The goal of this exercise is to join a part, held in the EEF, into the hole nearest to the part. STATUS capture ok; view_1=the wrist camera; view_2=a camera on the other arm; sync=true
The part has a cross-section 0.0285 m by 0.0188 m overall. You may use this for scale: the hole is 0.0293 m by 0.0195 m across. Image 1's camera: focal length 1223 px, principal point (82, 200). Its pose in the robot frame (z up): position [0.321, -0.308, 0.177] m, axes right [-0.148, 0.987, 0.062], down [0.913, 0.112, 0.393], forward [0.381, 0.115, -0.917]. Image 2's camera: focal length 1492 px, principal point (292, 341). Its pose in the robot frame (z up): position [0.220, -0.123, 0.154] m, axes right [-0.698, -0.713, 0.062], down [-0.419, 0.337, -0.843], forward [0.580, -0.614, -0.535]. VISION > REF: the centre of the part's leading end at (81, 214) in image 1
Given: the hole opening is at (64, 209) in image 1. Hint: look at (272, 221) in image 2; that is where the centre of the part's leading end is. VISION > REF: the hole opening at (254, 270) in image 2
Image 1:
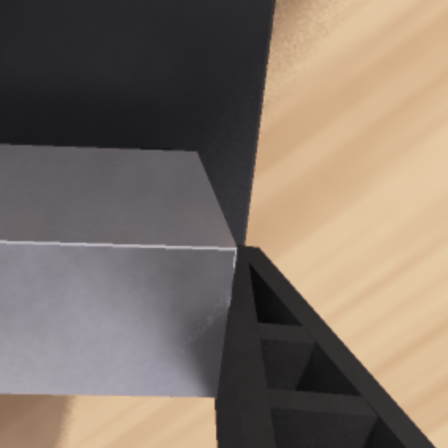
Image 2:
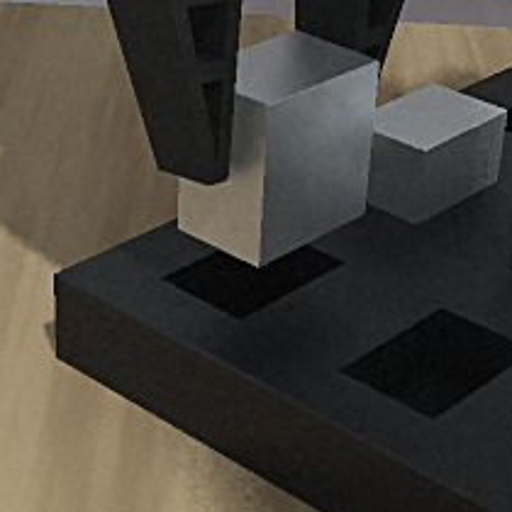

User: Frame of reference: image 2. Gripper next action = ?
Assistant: Move the part 3 mm left and 4 mm away from the camera. Then slide it straight in.
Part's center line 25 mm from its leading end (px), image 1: (95, 304)
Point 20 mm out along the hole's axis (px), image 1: (71, 272)
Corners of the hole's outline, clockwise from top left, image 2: (159, 278), (267, 226), (346, 262), (239, 320)
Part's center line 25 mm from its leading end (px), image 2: (280, 89)
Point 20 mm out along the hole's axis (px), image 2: (259, 171)
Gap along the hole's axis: 12 mm
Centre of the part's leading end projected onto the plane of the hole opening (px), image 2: (268, 283)
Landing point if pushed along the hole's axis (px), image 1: (76, 178)

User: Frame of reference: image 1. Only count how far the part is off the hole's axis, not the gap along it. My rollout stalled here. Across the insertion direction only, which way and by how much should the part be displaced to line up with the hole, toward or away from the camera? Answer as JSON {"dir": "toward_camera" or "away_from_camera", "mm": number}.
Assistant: {"dir": "away_from_camera", "mm": 4}

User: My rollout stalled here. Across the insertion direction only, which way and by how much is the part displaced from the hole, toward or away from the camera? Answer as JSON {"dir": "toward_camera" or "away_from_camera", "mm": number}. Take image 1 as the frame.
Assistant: {"dir": "toward_camera", "mm": 4}
